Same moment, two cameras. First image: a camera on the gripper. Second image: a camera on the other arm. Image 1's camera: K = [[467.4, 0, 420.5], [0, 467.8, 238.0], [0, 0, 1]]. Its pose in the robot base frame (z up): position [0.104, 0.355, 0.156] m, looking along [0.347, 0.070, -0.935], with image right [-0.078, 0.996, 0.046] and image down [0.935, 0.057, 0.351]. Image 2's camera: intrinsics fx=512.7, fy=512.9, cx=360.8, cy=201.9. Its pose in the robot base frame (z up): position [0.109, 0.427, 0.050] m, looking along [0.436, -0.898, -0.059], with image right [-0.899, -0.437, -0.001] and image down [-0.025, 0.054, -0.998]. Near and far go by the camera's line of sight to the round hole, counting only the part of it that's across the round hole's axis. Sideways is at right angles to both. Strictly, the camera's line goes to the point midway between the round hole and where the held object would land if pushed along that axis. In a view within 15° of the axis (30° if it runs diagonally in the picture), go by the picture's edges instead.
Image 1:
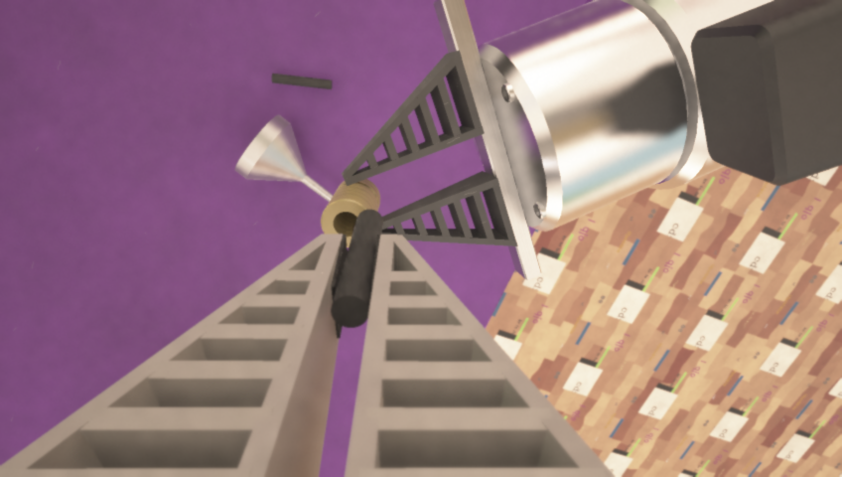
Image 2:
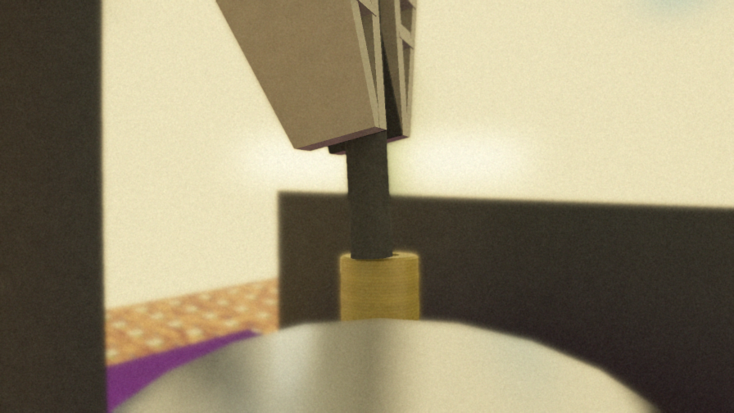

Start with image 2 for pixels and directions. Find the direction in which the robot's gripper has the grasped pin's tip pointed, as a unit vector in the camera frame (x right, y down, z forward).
[0.05, 1.00, 0.01]
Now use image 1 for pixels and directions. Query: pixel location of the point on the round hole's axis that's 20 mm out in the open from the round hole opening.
(332, 255)
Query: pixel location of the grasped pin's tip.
(370, 221)
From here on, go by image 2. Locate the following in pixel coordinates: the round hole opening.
(379, 254)
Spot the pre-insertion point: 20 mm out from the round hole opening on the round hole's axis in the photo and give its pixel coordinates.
(377, 143)
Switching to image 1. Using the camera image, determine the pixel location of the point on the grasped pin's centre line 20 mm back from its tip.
(362, 254)
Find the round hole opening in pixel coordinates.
(346, 224)
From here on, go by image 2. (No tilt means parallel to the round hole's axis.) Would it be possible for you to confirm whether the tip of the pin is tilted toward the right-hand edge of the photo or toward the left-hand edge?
It is tilted toward the right-hand edge.
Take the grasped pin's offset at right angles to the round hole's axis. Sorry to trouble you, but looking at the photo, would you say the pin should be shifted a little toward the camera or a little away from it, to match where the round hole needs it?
away
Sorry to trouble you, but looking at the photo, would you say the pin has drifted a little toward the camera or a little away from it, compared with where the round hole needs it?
toward
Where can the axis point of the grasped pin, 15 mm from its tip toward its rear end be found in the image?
(367, 166)
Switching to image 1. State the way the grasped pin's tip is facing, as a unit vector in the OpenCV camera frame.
[-0.02, -0.41, 0.91]
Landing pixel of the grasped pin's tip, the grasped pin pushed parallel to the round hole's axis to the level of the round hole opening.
(370, 221)
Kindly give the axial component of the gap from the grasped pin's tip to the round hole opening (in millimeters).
0.3
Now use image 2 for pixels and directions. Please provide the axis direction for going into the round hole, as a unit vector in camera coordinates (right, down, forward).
[0.01, 1.00, -0.01]
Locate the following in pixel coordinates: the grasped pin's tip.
(371, 256)
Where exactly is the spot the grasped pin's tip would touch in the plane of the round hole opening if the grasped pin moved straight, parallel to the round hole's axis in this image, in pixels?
(371, 258)
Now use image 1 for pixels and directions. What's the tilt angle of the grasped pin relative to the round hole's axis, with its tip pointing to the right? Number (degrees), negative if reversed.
-2
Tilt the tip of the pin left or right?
Right
